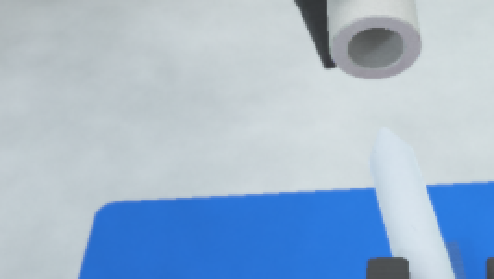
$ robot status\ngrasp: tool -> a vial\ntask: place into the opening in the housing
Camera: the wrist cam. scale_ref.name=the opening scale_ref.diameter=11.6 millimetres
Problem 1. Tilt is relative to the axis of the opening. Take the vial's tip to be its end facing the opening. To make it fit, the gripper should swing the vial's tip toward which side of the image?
Right
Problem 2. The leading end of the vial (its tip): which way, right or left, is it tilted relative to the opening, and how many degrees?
Left, 7°
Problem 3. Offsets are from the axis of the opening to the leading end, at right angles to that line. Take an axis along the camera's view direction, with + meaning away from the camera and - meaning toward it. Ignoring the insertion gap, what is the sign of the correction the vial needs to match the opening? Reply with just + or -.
-
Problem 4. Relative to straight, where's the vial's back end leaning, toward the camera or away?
It's leaning toward the camera.
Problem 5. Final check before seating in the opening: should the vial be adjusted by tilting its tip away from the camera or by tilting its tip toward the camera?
It should be adjusted by tilting its tip 9° toward the camera.
